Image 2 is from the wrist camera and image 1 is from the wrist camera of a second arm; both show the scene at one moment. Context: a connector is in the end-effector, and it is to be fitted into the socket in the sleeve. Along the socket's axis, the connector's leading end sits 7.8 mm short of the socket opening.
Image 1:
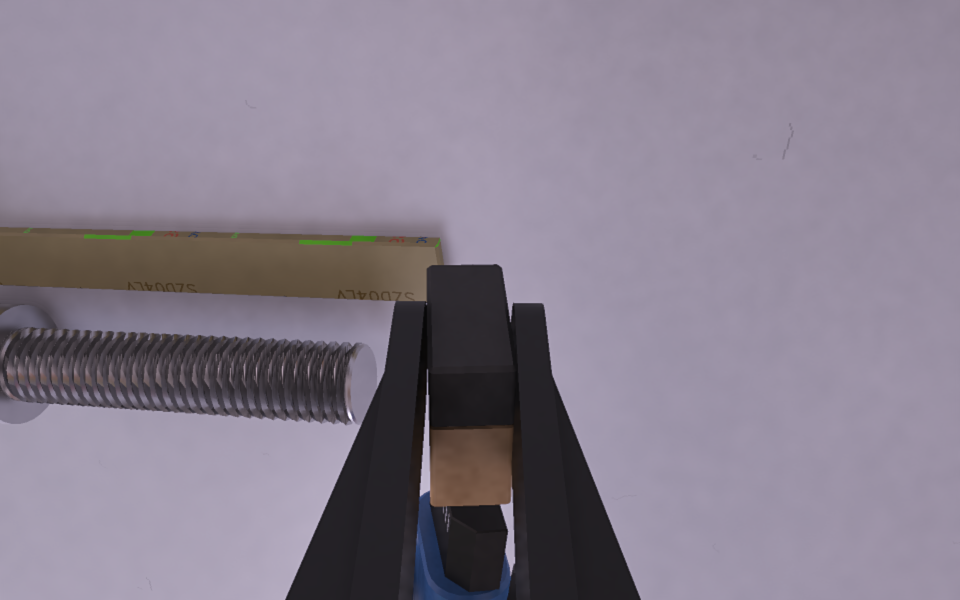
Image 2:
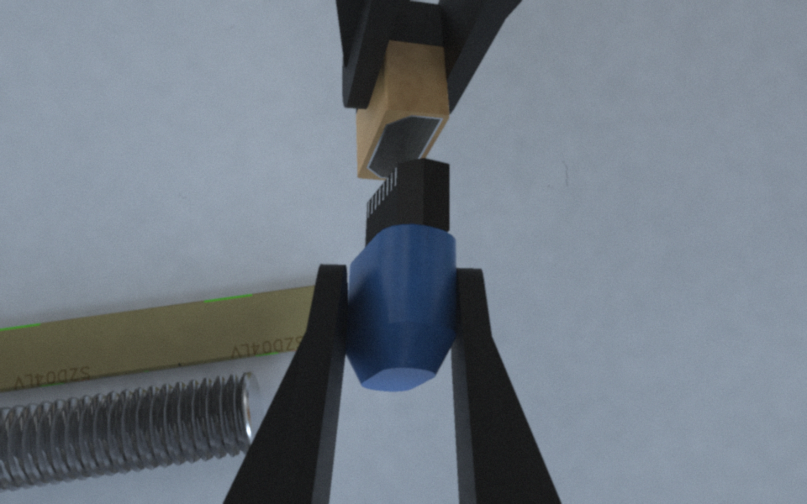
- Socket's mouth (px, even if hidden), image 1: (466, 441)
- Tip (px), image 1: (467, 478)
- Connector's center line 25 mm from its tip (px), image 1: (455, 587)
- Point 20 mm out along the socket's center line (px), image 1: (465, 532)
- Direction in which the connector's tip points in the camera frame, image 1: [0.09, -0.85, -0.51]
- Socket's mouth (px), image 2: (400, 149)
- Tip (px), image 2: (402, 187)
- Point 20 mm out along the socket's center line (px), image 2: (404, 249)
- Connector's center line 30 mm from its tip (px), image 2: (398, 345)
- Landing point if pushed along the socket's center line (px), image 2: (400, 149)
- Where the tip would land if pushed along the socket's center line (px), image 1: (467, 441)

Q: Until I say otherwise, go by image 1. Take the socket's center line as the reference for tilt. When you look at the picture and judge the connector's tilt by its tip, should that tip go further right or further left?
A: The tip should go further left.

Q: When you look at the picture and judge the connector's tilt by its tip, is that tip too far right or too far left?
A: The tip is too far right.

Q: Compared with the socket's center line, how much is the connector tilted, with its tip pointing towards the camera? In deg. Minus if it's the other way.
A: -2

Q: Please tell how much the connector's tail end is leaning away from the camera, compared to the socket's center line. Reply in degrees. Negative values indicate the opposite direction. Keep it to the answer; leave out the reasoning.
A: -2

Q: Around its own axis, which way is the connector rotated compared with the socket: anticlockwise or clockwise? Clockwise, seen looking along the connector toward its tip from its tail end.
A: Clockwise
